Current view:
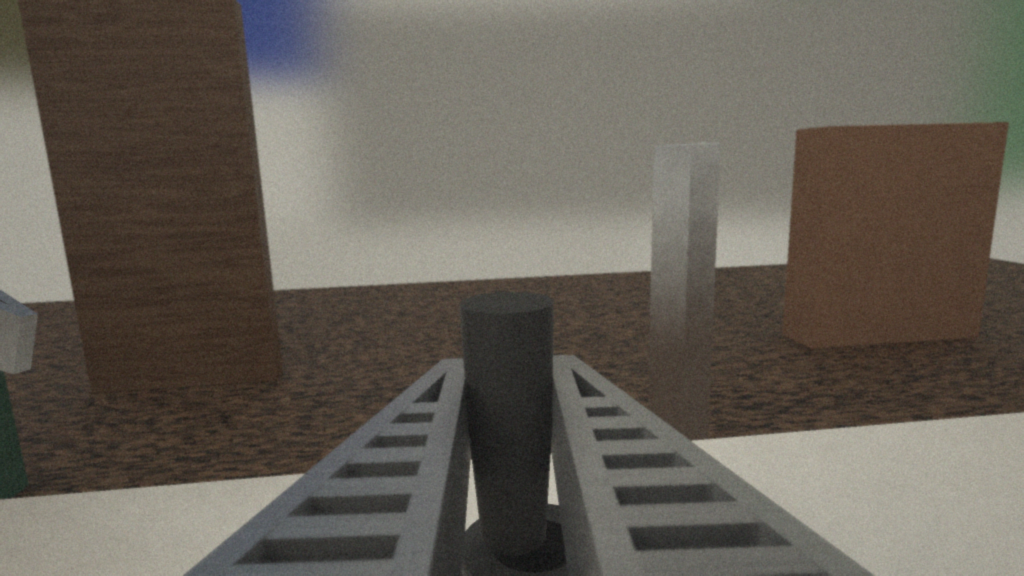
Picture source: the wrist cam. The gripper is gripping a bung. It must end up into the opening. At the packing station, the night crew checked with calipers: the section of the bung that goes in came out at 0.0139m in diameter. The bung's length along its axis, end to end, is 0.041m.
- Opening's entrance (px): [534, 543]
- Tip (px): [513, 534]
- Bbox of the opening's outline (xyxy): [491, 518, 577, 572]
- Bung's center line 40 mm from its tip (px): [506, 307]
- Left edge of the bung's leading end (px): [481, 535]
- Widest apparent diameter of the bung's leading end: 65 px
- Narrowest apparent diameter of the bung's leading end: 39 px
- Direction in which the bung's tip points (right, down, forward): [0.03, 0.98, 0.21]
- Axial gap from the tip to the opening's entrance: 1.6 mm
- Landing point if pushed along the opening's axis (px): [513, 542]
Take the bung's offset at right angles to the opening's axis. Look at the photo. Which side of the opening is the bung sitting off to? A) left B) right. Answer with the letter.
A
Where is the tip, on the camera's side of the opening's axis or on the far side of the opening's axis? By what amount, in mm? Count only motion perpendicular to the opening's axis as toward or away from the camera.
Far side, 0.4 mm
